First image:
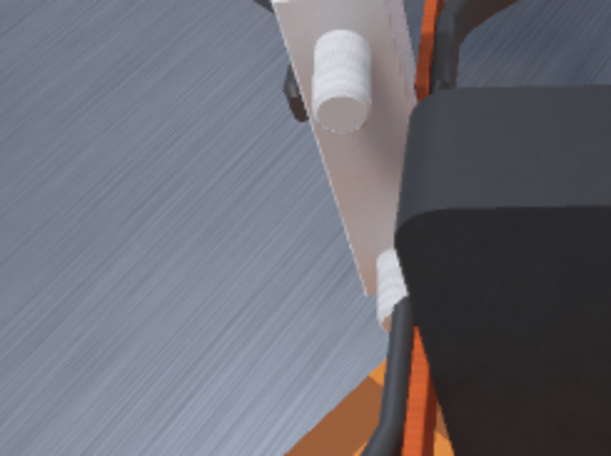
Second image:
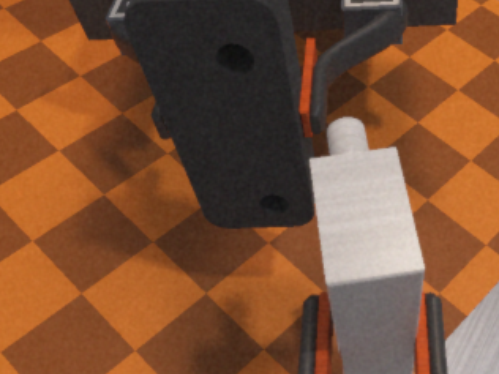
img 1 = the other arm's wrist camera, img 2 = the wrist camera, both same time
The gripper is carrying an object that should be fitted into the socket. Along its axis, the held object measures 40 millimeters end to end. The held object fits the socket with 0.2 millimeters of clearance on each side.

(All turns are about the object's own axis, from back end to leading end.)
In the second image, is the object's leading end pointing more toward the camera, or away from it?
Away
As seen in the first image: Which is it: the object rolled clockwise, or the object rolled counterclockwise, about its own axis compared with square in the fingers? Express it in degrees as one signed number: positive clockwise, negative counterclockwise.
-0.4
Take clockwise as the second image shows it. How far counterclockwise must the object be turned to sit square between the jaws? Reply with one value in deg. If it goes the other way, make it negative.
0.4
